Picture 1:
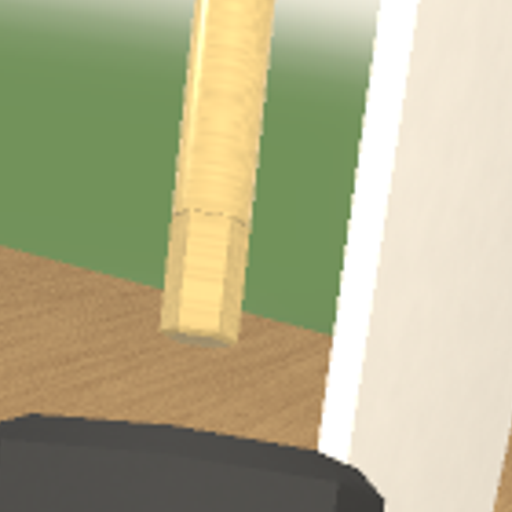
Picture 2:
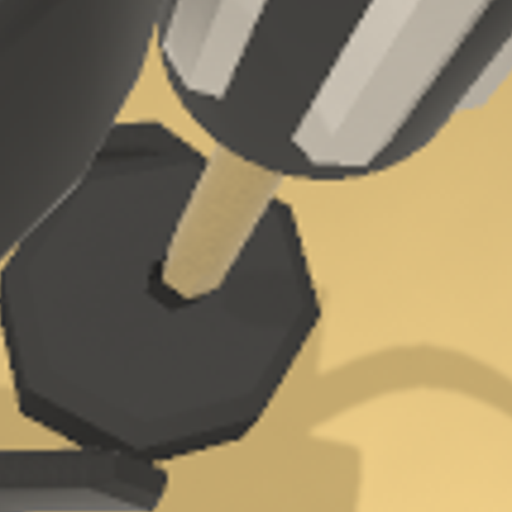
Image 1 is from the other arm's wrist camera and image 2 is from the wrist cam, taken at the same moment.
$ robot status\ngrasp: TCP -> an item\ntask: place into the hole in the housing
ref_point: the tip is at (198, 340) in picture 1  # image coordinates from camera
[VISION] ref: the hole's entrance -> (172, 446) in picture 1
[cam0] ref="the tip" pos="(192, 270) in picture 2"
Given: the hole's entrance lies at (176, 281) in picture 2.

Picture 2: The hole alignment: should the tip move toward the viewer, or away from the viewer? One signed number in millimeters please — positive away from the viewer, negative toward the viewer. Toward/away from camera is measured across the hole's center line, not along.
1

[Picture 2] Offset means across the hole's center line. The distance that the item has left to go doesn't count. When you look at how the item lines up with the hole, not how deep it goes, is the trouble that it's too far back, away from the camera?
No

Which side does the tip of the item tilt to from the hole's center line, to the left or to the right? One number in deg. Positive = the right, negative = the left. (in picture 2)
-0.4

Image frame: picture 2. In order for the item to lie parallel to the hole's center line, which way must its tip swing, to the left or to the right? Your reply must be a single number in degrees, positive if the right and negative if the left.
0.4

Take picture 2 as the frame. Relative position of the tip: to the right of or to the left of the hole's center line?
right

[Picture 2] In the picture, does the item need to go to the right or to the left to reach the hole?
It needs to go to the left.
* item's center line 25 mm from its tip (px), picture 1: (230, 44)
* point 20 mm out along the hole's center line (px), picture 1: (196, 210)
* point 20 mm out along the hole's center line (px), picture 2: (201, 229)
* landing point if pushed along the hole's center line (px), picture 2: (180, 293)
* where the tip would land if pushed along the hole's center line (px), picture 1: (187, 448)
